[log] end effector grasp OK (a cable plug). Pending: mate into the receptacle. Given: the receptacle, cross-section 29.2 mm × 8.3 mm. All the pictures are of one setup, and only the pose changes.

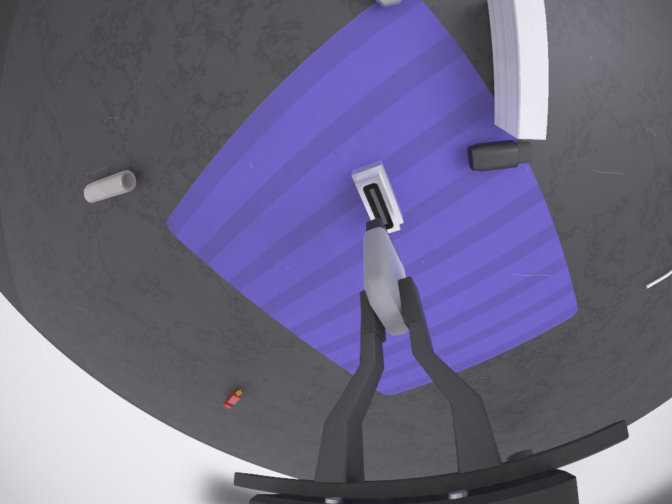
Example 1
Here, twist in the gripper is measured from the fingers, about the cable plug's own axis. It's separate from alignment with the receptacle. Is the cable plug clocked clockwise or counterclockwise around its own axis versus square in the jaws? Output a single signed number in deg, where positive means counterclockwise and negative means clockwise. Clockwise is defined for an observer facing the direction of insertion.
0
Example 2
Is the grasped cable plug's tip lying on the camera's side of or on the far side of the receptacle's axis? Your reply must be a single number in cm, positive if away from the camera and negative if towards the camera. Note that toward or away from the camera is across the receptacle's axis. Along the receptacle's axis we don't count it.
+0.6
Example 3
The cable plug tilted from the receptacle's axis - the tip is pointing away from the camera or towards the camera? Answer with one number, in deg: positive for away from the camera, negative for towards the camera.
-2
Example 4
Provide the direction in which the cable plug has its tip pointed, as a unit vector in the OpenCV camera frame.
[0.08, -0.61, 0.79]

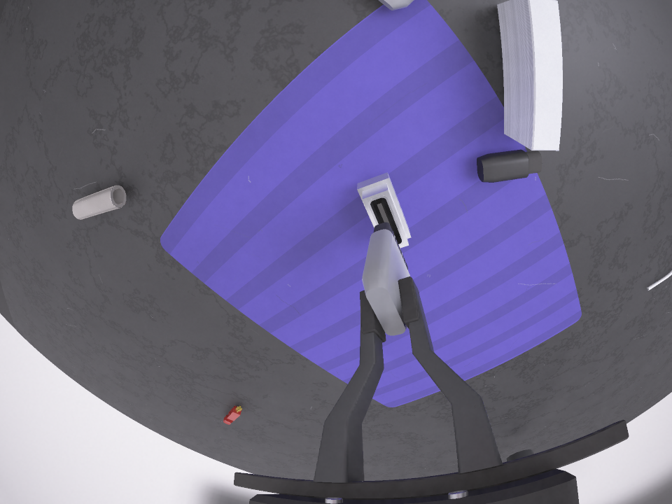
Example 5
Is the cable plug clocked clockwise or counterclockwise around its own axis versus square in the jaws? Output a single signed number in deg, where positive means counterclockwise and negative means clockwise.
0
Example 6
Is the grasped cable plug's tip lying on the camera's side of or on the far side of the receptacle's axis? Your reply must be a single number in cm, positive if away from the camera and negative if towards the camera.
+0.6
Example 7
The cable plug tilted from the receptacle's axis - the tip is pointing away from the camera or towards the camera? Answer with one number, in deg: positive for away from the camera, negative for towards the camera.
+4
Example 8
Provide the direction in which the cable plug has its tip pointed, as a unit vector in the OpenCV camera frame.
[0.20, -0.51, 0.83]

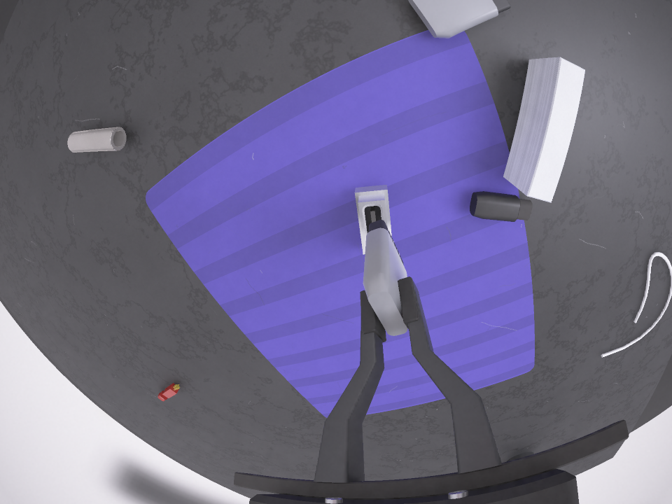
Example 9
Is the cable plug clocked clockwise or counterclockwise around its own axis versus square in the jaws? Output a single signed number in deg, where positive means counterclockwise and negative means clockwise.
0
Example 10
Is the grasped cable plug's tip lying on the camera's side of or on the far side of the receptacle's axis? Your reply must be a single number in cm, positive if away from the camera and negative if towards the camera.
0.0
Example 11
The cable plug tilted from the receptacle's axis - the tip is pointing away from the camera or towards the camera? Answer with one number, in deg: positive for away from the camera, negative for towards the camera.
-4
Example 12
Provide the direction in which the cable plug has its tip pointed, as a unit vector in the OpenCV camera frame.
[0.12, -0.57, 0.81]
